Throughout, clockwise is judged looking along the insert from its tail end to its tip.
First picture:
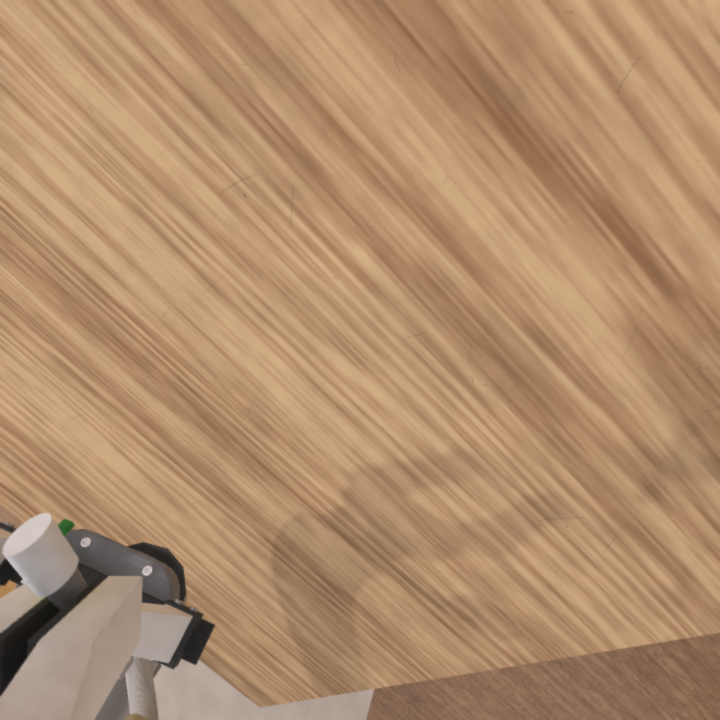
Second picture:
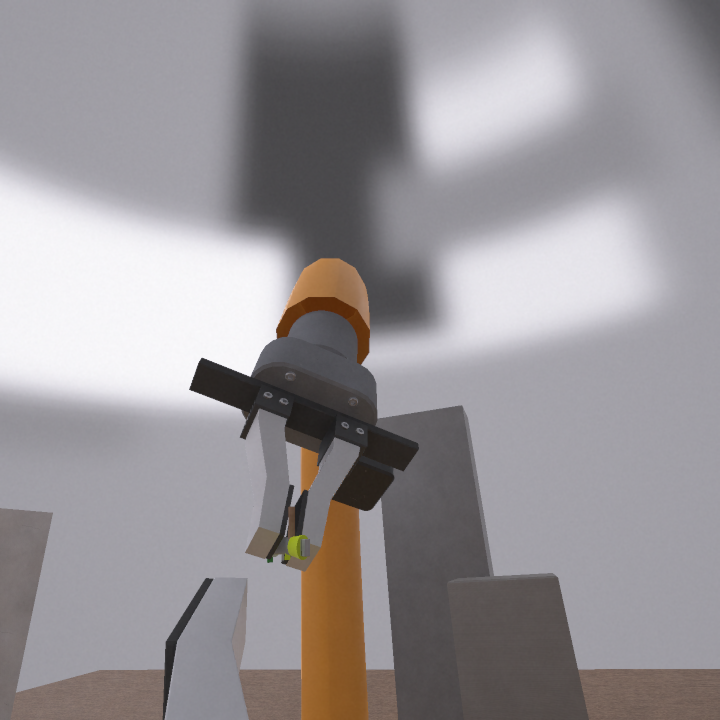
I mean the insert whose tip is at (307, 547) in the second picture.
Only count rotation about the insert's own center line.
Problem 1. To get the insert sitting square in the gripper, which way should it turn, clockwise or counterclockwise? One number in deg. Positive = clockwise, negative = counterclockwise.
-18.8

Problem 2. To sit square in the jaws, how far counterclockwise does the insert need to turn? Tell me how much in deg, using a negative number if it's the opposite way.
+18.8
